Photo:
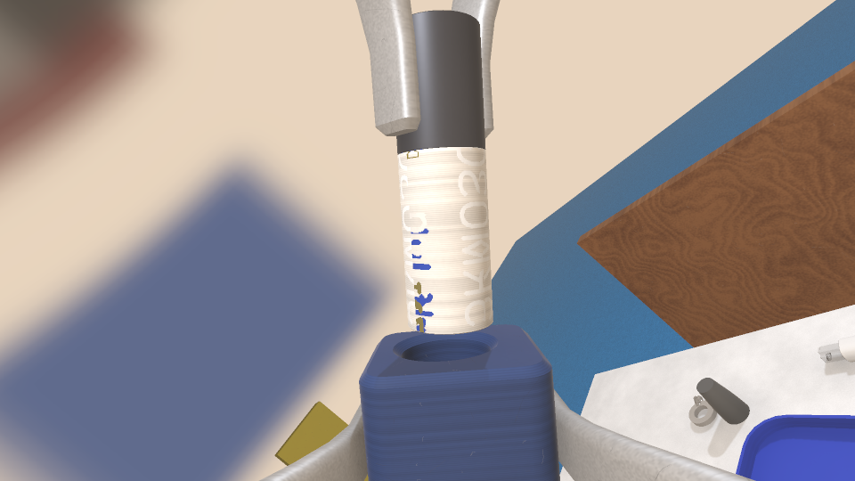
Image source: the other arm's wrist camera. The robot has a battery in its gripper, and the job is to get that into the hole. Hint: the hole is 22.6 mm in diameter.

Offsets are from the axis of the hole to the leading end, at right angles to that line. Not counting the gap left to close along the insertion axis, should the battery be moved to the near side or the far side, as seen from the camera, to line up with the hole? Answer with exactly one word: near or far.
far

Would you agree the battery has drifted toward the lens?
Yes

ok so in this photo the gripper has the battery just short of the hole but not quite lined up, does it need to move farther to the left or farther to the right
farther to the left

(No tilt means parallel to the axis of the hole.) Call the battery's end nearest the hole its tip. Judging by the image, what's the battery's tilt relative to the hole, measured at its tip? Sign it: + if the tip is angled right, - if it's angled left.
-1.7°

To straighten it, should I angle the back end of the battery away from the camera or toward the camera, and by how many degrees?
Away from the camera, 1.9 degrees

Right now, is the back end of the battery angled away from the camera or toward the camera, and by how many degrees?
Toward the camera, 1.9 degrees
